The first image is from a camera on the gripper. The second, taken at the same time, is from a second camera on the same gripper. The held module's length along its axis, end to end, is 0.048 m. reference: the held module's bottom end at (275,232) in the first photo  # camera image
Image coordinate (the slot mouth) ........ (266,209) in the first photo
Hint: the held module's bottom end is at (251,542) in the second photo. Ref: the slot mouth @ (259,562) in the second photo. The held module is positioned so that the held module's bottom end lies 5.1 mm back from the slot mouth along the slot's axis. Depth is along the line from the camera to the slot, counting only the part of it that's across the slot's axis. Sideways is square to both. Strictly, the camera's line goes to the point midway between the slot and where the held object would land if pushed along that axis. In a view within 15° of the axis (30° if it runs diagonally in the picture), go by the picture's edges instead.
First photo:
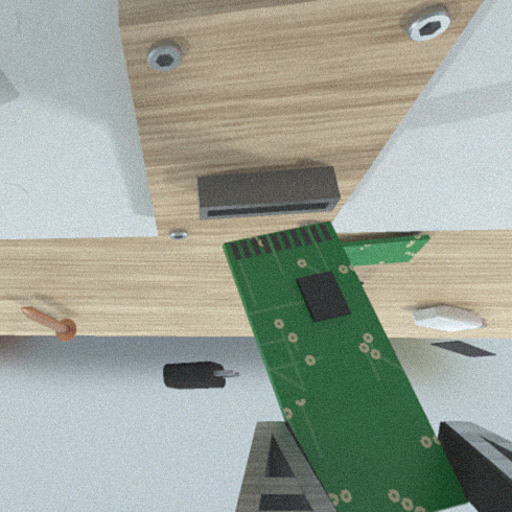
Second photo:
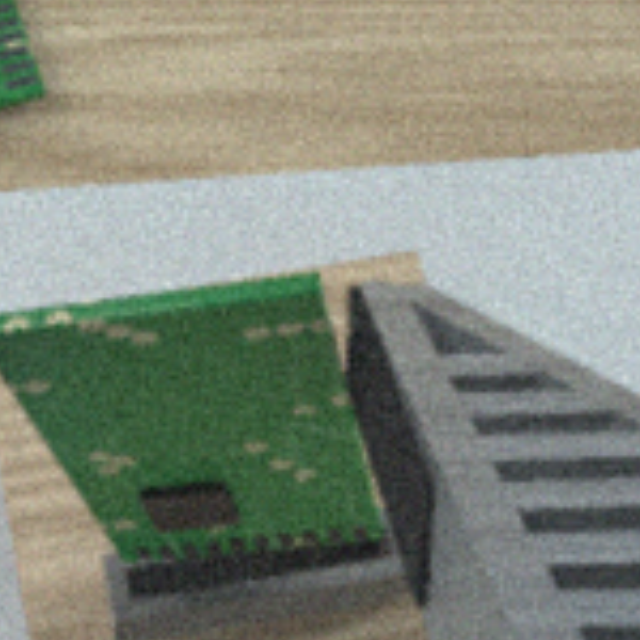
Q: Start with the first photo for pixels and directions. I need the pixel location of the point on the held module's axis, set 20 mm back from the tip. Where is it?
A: (318,334)

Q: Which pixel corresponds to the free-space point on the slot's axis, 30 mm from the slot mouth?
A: (291,366)

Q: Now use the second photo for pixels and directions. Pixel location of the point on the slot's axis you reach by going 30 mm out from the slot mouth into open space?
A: (289,416)

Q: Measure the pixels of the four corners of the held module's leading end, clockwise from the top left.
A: (123,546), (381,521), (383,539), (124,564)

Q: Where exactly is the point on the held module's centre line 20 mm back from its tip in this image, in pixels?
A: (213,460)

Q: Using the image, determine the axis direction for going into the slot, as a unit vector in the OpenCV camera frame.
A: [0.06, 0.46, 0.88]

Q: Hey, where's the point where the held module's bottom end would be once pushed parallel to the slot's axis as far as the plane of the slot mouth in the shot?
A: (247,564)

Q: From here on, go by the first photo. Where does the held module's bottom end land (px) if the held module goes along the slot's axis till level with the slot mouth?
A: (271,209)

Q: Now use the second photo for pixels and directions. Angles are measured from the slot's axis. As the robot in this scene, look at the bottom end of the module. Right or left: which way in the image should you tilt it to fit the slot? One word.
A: left

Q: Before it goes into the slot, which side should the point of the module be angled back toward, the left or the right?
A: It should be angled back toward the left.

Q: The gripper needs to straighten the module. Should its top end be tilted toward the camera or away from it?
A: away

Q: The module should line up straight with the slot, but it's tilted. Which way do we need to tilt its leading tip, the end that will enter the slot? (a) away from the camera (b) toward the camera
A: b

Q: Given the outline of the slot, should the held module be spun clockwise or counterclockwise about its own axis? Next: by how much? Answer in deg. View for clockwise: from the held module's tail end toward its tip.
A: Counterclockwise, 8°

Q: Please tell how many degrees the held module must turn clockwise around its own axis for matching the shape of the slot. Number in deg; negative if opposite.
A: -8
